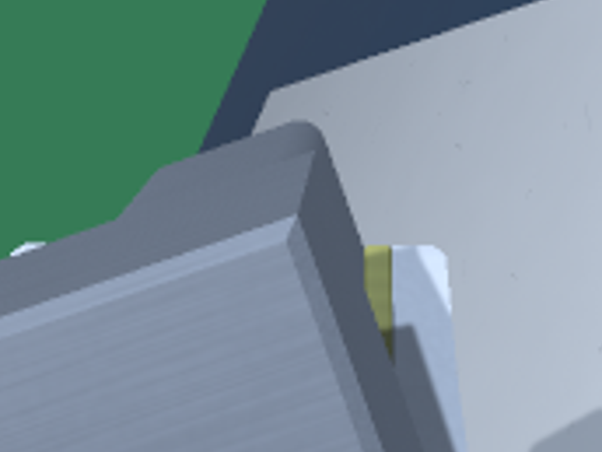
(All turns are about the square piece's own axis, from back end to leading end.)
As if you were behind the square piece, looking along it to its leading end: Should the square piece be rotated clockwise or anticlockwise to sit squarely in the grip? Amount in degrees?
clockwise, 20°

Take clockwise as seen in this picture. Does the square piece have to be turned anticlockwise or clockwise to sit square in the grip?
clockwise

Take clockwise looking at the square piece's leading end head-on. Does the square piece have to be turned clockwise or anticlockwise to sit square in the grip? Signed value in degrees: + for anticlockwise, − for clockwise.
20

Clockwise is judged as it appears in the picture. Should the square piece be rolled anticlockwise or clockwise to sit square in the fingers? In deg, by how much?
clockwise, 20°
